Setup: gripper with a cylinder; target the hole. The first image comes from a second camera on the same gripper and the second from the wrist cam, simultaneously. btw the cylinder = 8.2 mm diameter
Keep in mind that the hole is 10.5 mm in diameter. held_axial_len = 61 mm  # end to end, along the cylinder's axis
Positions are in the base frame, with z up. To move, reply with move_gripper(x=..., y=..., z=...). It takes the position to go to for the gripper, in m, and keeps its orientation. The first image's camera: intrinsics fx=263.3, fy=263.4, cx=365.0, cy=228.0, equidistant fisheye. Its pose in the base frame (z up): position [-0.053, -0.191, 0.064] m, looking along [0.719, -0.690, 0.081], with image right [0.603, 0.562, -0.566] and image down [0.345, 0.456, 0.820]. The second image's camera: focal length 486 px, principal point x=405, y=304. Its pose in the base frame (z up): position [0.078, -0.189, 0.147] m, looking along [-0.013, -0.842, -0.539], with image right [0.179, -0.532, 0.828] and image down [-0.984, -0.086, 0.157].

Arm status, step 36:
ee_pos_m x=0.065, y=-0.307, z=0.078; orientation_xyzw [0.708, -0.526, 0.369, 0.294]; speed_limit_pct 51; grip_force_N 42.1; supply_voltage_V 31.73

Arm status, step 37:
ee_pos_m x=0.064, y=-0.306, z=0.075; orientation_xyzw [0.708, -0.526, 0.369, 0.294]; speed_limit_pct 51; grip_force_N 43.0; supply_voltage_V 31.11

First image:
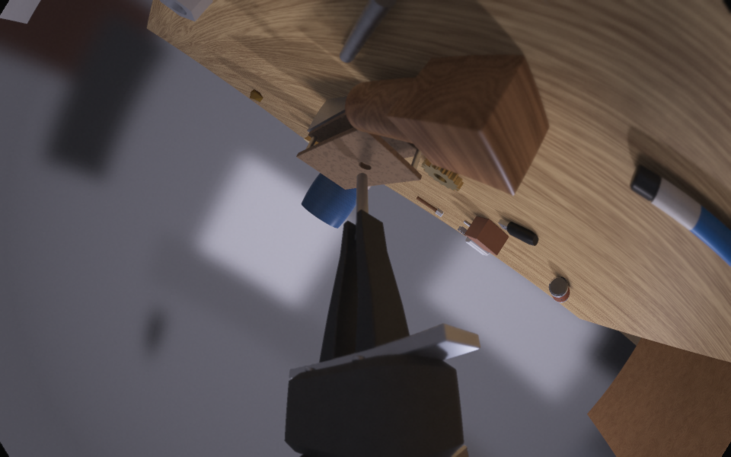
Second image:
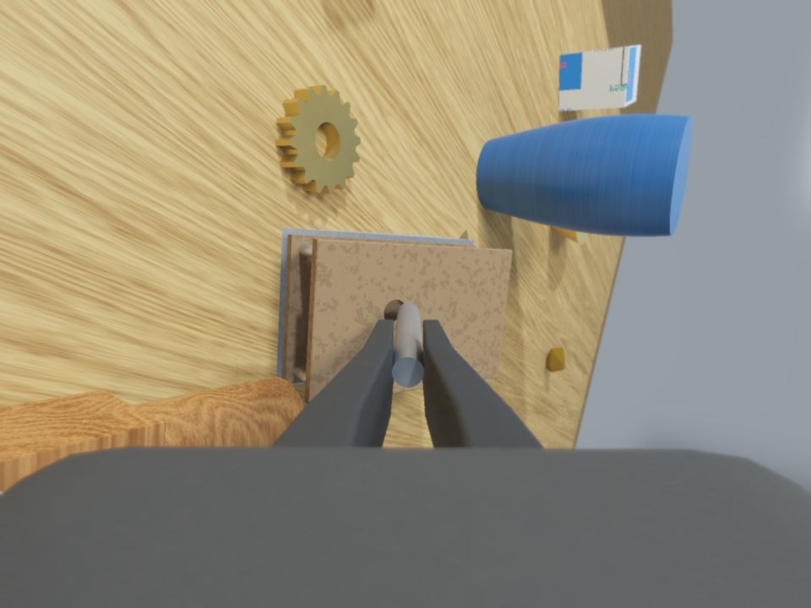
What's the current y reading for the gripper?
-0.306 m
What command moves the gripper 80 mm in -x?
move_gripper(x=-0.016, y=-0.306, z=0.075)
